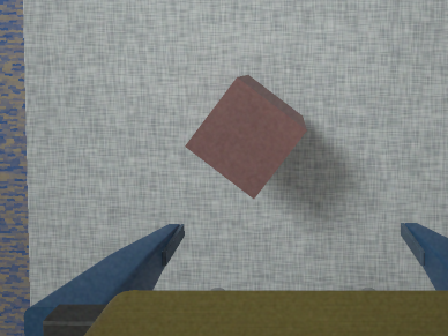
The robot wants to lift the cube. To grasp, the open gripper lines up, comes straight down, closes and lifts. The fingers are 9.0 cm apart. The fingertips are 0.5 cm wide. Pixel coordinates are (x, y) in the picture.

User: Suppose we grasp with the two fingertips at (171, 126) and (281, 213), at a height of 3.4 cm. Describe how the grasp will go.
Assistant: A finger catches its edge, and pushes it aside.
